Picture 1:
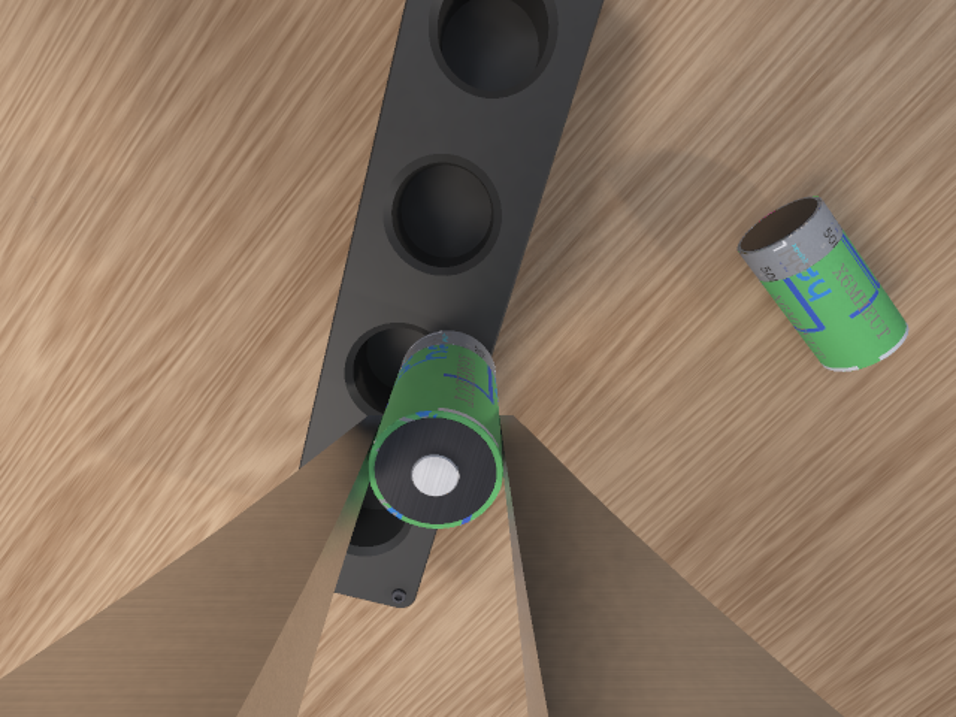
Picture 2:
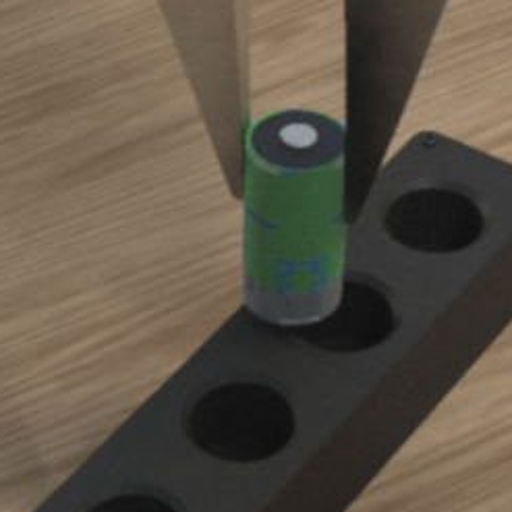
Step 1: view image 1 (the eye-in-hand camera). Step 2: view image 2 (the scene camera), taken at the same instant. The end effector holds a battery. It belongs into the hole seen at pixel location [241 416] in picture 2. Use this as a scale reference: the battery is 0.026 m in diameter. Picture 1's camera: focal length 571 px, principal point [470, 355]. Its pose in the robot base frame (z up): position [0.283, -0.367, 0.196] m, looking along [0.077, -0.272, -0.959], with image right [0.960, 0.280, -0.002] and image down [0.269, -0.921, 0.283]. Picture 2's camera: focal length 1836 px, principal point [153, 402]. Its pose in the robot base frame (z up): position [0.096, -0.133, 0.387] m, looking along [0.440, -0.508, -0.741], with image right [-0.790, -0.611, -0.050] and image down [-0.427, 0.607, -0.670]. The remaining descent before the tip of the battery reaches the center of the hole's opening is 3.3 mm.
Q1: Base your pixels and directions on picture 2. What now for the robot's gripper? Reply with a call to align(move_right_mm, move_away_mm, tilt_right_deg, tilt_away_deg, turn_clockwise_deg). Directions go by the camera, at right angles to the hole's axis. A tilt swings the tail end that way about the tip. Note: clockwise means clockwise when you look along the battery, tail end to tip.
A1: align(-12.8, -40.2, -2, -3, 0)
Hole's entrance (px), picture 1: [442, 216]
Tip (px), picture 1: [448, 375]
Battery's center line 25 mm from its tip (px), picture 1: [443, 415]
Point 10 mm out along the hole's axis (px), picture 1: [440, 218]
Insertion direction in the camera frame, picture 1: [0.00, -0.28, 0.96]
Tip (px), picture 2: [291, 292]
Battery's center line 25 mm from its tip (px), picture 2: [294, 218]
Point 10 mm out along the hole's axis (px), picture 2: [241, 388]
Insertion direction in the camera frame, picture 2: [0.05, 0.67, 0.74]
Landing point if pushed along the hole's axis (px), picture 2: [291, 301]
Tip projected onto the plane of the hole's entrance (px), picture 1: [448, 371]
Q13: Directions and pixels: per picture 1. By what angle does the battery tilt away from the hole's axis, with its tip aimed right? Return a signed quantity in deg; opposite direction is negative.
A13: +1
